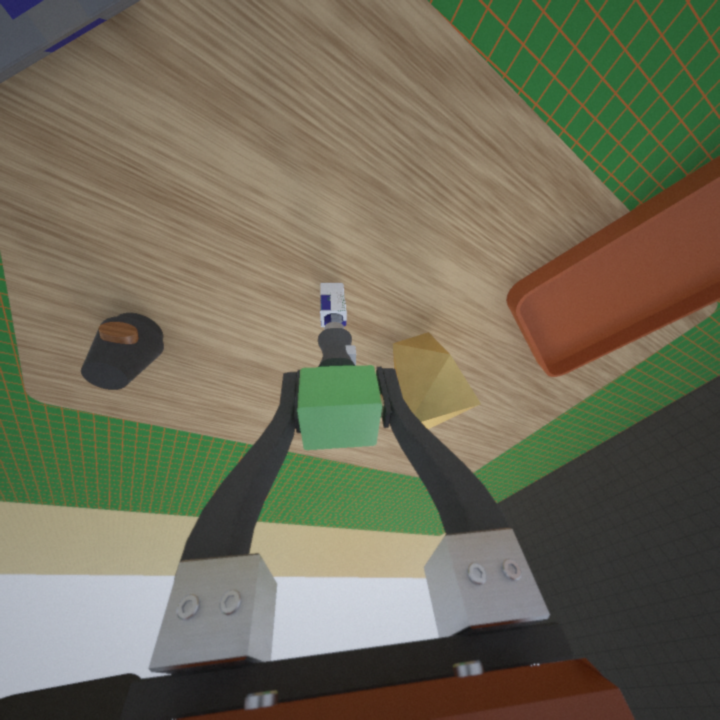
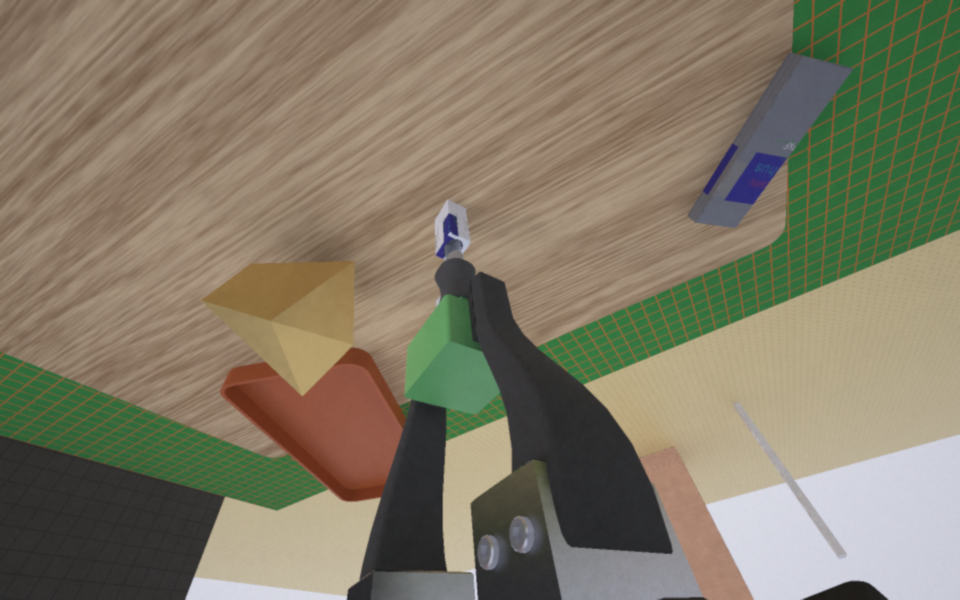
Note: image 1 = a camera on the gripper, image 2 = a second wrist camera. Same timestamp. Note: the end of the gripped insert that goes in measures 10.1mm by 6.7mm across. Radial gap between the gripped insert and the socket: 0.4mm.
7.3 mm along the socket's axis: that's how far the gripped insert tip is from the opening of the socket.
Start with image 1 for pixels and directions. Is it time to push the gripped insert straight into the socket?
Yes. It's lined up and straight, so guide it straight in.
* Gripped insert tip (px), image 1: (334, 327)
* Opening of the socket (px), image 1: (333, 319)
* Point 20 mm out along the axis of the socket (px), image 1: (335, 342)
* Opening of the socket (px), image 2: (453, 249)
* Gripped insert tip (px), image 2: (453, 259)
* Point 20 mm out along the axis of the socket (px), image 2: (455, 278)
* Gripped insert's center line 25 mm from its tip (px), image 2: (457, 298)
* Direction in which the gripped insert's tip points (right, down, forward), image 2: [-0.10, -0.67, 0.74]
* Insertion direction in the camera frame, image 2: [-0.10, -0.67, 0.74]
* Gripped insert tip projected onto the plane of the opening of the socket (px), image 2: (453, 249)
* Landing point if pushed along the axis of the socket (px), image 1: (333, 319)

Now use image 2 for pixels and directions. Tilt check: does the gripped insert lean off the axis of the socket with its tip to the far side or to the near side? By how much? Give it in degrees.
0°

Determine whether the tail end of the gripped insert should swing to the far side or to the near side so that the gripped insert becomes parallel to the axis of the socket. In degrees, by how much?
0°
